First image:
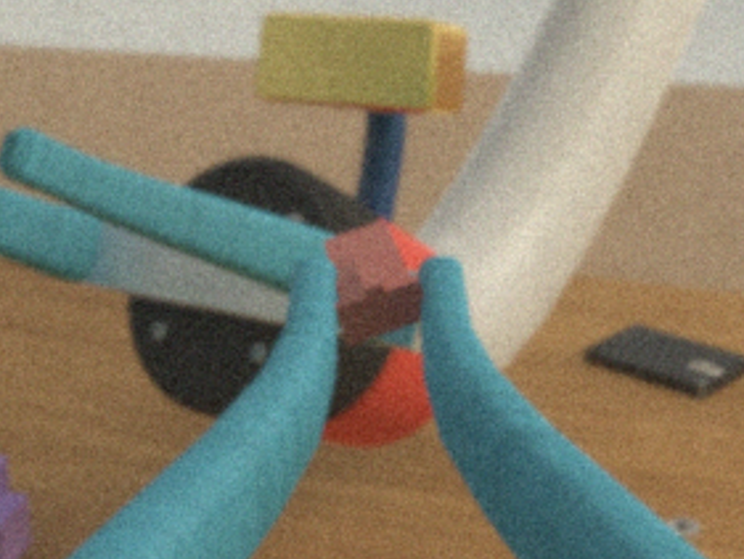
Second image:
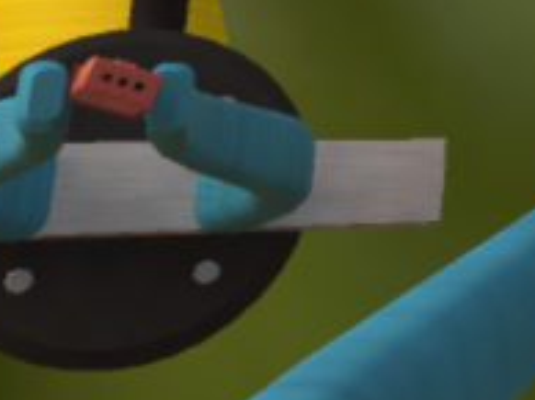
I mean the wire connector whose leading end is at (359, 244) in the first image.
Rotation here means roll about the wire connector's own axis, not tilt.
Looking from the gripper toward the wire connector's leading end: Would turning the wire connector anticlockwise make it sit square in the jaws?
No

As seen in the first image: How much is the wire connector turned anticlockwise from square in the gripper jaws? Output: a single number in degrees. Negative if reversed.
+17

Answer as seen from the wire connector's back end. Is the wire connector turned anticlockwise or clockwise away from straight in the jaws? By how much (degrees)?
17 degrees anticlockwise
